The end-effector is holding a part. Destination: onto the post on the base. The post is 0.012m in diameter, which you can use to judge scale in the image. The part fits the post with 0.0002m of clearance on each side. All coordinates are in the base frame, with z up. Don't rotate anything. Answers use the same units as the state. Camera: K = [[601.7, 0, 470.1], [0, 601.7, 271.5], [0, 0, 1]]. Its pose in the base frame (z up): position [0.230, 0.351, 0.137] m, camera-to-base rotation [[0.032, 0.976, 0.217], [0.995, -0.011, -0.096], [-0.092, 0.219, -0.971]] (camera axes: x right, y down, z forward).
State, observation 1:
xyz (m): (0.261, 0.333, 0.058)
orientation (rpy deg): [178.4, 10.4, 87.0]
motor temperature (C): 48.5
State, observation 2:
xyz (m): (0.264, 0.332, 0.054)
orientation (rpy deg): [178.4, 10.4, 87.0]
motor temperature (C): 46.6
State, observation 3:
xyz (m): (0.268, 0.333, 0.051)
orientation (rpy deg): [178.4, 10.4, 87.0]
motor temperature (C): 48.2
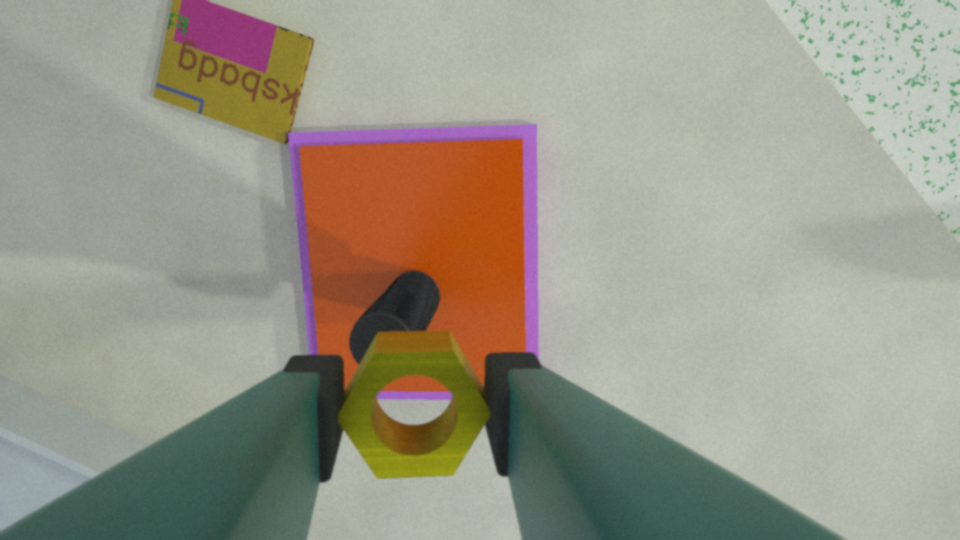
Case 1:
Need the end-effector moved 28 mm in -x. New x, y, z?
(0.240, 0.333, 0.051)
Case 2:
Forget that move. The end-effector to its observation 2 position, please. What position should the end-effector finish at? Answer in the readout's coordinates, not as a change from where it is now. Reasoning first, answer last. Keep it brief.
Now at (0.268, 0.333, 0.051)
Move by (-0.004, -0.001, 0.003)
x: 0.268 - 0.004 = 0.264
y: 0.333 - 0.001 = 0.332
z: 0.051 + 0.003 = 0.054
So: (0.264, 0.332, 0.054)
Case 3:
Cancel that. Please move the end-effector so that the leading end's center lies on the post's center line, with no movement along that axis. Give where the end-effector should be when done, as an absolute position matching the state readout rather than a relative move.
(0.264, 0.326, 0.051)
